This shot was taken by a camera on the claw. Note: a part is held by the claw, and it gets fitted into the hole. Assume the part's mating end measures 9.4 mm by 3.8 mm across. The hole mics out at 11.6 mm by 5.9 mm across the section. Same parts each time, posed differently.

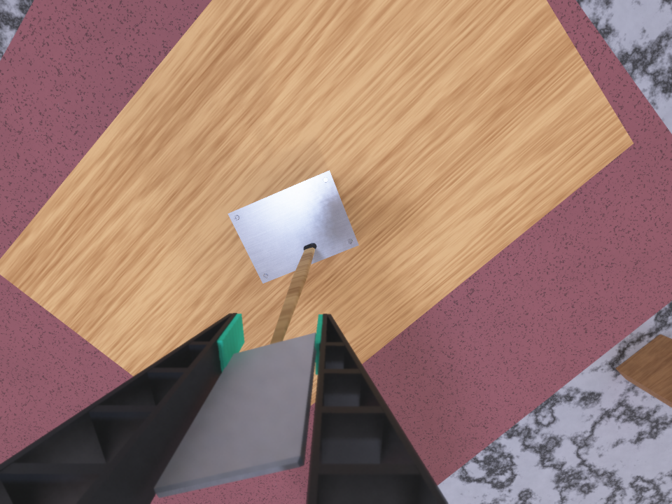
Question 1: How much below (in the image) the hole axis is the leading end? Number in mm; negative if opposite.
+1

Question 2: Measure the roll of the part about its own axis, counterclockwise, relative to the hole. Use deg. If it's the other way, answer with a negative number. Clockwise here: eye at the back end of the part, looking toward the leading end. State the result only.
-6

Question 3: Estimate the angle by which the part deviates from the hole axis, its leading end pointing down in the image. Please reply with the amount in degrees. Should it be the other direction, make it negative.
-4

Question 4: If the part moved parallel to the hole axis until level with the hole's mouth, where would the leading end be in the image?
(310, 249)

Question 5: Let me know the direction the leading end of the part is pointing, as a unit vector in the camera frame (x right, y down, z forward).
[-0.01, -0.28, 0.96]

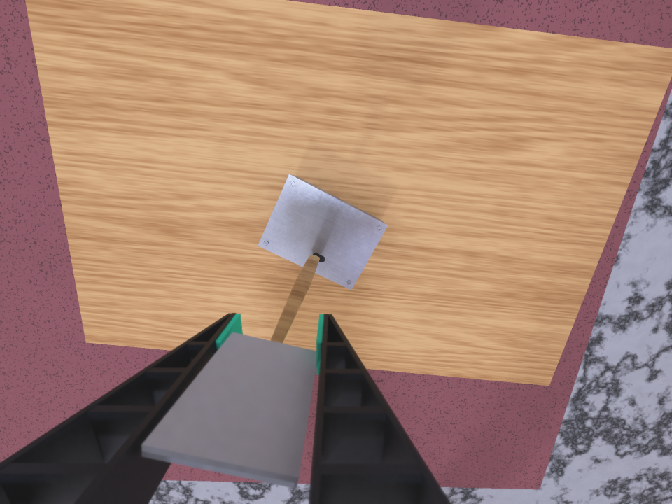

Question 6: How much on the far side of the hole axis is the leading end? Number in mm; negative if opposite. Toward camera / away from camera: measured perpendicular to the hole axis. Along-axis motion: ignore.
-1

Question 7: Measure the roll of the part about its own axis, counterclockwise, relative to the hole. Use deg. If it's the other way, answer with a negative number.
+14

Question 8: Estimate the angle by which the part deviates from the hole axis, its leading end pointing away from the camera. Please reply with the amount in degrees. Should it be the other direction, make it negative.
+2

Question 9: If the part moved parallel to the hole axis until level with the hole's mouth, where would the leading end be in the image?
(315, 256)

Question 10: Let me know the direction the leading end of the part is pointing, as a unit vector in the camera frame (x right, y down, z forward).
[0.02, -0.22, 0.97]

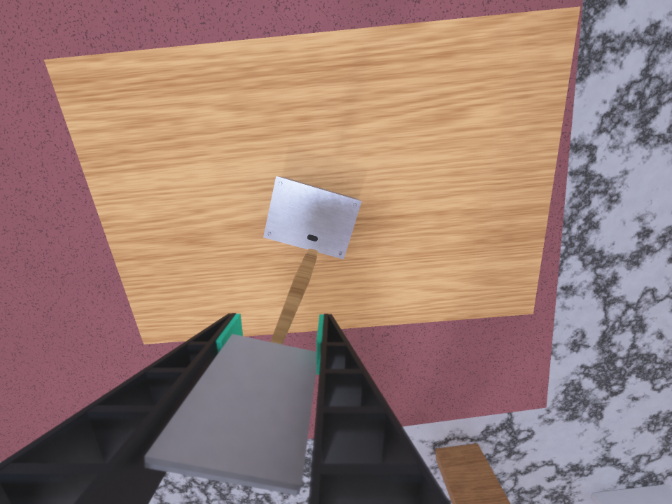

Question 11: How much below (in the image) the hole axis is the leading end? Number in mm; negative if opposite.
-2

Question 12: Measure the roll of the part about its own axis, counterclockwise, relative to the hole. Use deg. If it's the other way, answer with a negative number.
+3

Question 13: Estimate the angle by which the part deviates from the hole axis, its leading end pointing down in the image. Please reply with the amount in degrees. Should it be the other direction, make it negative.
0

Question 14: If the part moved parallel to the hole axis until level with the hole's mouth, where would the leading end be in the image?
(317, 236)

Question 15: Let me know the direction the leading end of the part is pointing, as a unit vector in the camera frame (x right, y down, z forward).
[0.02, -0.27, 0.96]
